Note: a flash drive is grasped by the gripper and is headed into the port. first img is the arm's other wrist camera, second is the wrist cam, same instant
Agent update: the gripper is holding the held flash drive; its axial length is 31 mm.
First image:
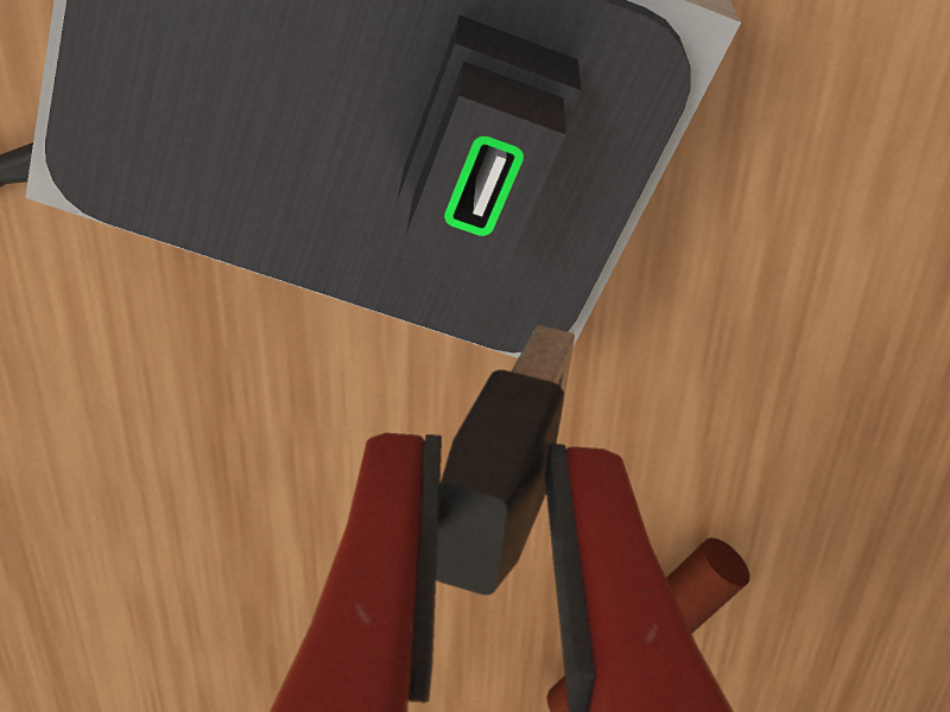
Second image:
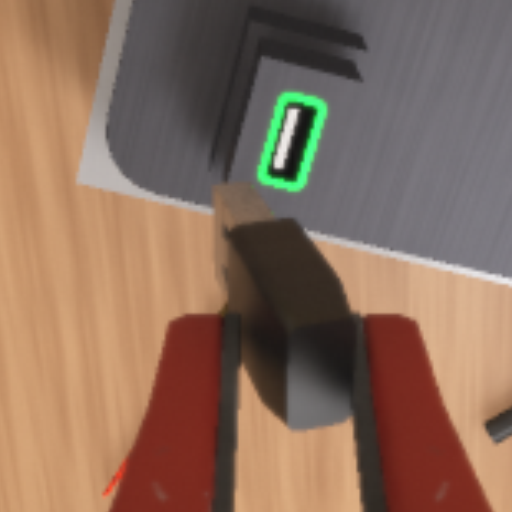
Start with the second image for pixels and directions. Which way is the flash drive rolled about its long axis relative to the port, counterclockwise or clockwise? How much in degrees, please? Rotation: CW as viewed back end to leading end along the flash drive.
Counterclockwise, 15 deg
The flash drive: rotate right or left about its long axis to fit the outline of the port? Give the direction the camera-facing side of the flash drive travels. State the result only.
Right
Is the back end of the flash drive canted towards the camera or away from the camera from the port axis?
Away
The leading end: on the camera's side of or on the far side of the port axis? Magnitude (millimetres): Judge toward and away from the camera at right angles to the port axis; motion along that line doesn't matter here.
Camera's side, 3.2 mm
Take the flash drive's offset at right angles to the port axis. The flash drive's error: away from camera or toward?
Toward the camera.
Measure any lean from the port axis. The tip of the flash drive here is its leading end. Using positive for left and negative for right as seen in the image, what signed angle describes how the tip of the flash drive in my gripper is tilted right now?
15°
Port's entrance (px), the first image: (483, 187)
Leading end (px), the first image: (548, 373)
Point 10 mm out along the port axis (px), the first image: (480, 221)
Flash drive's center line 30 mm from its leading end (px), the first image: (469, 536)
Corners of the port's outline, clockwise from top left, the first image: (482, 142), (516, 155), (484, 229), (451, 218)
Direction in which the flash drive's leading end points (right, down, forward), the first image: [0.30, -0.47, 0.83]
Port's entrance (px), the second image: (291, 142)
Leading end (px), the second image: (231, 229)
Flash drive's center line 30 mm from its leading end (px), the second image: (318, 372)
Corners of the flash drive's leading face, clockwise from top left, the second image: (212, 184), (250, 179), (250, 272), (213, 277)
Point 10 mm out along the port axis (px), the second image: (295, 164)
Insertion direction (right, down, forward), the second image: [-0.03, -0.39, 0.92]
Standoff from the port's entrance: 39.6 mm
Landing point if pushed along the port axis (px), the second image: (232, 126)
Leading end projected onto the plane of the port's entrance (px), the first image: (543, 209)
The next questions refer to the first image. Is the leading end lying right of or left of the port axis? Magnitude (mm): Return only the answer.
Right, 8.6 mm
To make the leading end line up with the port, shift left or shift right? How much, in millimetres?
Left, 8.6 mm
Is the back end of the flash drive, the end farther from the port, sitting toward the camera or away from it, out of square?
Toward the camera
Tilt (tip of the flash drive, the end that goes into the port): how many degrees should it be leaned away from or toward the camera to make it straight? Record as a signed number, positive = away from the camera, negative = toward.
-5°
